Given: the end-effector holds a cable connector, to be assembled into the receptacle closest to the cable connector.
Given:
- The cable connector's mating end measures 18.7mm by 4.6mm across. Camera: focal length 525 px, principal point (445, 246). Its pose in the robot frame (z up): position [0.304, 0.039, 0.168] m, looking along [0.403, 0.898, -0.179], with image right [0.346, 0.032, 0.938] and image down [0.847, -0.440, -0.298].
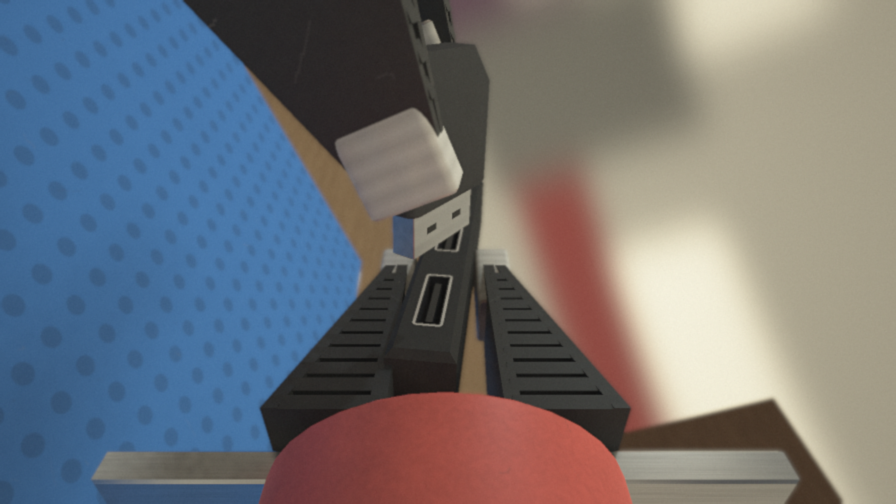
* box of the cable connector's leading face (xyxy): [392, 219, 469, 260]
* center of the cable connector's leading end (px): (433, 238)
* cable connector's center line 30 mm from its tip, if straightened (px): (434, 69)
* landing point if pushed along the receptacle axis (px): (432, 312)
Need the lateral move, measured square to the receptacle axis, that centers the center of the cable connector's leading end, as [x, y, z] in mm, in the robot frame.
[0.0, 5.2, 0.0]
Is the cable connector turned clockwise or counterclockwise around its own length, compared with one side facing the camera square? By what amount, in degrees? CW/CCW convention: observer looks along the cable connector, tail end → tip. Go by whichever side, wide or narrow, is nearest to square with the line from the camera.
clockwise, 33.2 degrees
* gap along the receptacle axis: 16.3 mm
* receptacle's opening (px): (434, 298)
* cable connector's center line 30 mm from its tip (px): (435, 69)
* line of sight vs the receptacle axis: 58.2 degrees
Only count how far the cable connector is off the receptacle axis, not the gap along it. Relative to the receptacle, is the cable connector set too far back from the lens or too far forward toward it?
Too far forward toward the lens, 5.2 mm.
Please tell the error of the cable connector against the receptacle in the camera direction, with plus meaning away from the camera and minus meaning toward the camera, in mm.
-5.2 mm
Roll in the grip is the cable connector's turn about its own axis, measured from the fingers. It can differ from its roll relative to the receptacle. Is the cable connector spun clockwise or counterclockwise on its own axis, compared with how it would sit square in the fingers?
clockwise
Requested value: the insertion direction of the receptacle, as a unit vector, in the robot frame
[0.93, 0.00, -0.36]
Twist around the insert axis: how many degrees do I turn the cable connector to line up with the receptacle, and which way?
25.8°, counterclockwise
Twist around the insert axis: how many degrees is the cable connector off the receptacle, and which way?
25.8°, clockwise
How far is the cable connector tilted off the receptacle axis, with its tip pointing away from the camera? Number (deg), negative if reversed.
0.0
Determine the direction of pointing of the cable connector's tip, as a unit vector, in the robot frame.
[0.93, 0.00, -0.37]
